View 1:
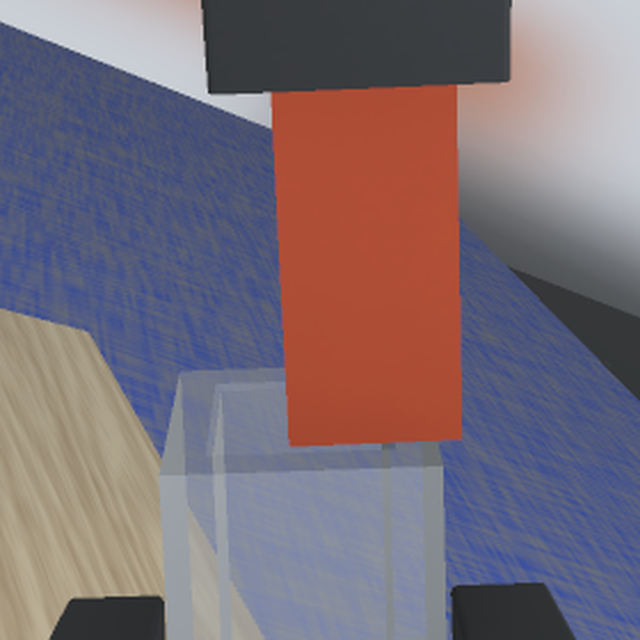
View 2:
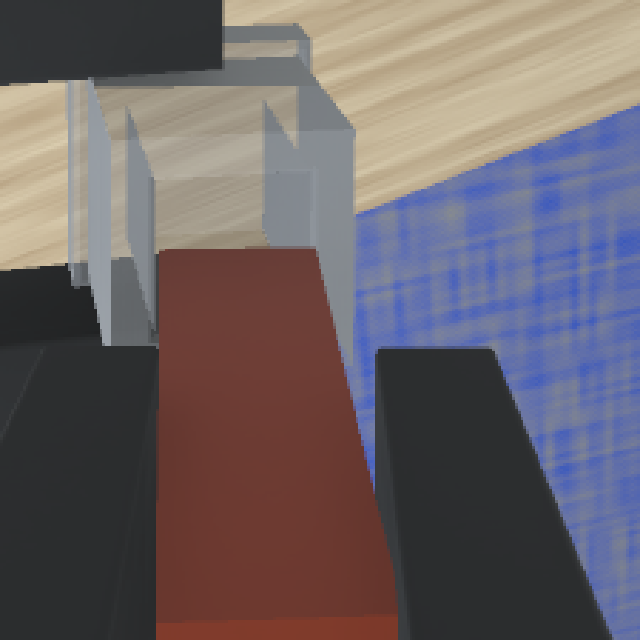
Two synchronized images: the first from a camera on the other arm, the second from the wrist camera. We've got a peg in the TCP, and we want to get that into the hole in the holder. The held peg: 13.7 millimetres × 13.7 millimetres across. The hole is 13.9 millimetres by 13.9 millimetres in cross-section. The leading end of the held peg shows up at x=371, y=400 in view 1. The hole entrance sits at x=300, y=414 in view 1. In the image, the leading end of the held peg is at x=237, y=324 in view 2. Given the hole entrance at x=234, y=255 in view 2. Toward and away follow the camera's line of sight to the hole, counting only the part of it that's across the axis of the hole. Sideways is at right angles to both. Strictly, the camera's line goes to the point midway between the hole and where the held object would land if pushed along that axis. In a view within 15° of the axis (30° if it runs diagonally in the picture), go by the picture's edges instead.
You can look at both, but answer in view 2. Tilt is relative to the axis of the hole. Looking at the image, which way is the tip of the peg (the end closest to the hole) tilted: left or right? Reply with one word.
right
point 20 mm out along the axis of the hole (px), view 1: x=292, y=180

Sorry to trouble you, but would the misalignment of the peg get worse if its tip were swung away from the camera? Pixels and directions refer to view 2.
Yes

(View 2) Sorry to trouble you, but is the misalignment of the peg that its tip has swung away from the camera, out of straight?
Yes
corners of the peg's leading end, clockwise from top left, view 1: x=289, y=365, x=445, y=358, x=462, y=439, x=288, y=447

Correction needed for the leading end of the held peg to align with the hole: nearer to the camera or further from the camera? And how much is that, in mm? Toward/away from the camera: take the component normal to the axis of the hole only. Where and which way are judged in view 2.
nearer, 5.5 mm
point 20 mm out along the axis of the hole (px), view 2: x=272, y=342
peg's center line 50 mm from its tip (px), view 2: x=268, y=625
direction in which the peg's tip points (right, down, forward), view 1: [0.04, 0.96, 0.28]
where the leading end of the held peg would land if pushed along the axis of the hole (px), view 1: x=371, y=411

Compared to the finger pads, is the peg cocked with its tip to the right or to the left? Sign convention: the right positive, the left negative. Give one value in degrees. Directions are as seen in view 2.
-4
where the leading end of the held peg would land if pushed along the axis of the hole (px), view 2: x=236, y=320
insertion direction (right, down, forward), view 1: [0.03, 0.99, 0.17]
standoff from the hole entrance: 0.9 mm
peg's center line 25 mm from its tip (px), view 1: x=361, y=115

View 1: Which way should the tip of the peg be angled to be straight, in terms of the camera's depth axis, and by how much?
Toward the camera, 7°
